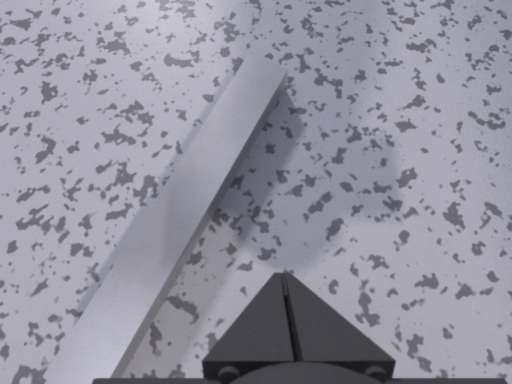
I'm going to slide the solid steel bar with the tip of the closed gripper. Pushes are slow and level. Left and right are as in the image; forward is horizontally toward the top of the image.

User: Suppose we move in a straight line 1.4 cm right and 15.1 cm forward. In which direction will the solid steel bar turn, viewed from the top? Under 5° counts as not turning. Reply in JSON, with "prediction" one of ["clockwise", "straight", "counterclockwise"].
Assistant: {"prediction": "straight"}
